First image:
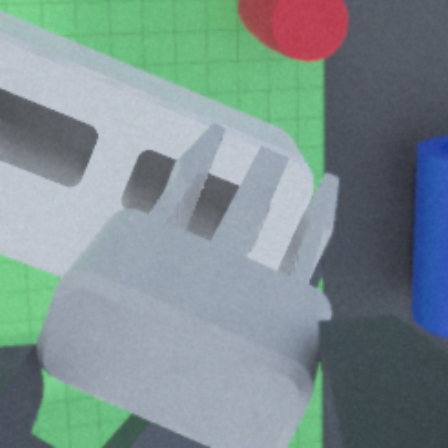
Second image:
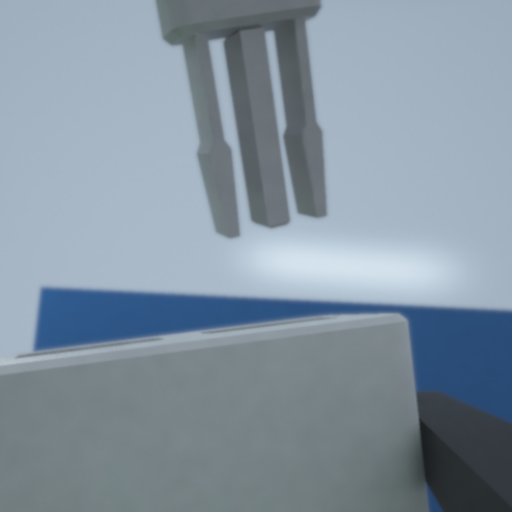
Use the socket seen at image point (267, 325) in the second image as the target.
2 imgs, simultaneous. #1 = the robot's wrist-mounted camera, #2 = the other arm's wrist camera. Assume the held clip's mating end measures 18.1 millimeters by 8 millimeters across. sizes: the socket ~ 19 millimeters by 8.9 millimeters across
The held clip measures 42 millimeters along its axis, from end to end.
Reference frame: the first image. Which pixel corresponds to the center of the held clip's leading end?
(264, 178)
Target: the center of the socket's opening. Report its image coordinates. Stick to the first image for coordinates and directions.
(196, 203)
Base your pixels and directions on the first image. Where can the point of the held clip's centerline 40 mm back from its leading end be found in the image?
(176, 361)
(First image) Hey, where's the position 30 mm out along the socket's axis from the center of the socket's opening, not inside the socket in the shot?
(192, 260)
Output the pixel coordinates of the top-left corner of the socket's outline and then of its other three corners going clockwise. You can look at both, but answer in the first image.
(142, 145), (274, 199), (248, 259), (117, 207)
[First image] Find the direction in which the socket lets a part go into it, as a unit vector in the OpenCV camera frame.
[-0.09, -0.17, 0.98]
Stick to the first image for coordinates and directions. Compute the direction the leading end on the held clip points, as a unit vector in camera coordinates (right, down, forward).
[0.15, -0.36, 0.92]
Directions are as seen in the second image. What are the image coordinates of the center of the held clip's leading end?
(270, 224)
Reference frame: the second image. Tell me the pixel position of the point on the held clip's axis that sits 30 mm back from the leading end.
(240, 17)
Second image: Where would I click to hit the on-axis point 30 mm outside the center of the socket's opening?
(243, 115)
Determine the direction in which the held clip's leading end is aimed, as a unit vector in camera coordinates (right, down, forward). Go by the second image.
[0.17, 0.93, 0.32]
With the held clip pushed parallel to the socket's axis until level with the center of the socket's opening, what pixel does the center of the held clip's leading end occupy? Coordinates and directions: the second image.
(281, 320)
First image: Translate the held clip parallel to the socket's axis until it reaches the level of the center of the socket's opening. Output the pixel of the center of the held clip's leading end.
(257, 158)
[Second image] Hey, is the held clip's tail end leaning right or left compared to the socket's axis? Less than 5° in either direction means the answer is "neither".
neither
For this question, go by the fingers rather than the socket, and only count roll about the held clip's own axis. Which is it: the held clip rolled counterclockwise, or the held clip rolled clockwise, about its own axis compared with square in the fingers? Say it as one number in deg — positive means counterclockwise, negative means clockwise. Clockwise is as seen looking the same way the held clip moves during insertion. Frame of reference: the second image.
-26
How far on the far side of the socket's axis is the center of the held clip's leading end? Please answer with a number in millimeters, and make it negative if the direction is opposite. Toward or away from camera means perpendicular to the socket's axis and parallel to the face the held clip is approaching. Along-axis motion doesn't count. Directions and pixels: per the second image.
9.9
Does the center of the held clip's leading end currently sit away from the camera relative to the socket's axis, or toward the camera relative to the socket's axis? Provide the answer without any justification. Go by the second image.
Away
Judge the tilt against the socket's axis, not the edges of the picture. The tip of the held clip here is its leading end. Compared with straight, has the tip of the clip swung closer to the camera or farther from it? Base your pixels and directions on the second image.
farther
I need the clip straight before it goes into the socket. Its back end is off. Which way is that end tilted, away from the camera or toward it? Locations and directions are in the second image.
Toward the camera.
